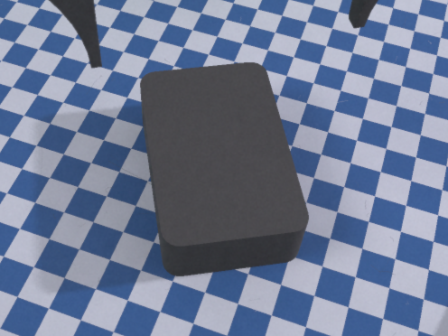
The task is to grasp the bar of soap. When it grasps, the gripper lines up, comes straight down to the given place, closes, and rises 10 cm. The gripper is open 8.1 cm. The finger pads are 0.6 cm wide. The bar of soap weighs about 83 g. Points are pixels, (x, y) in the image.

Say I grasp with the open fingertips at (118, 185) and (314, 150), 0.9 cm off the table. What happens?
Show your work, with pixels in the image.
Way in: clear.
The fingers overlap it by 1.5 cm from their tips.
Width at the pads: 5.3 cm
Once gripped, the pads press on it head-on.
Weight: about 83 g
Center of mass: (217, 163), 0.0 cm horizontally from the middle of where it's gripped
The pads can hold that.
Answer: It's held firmly, and lifts cleanly.
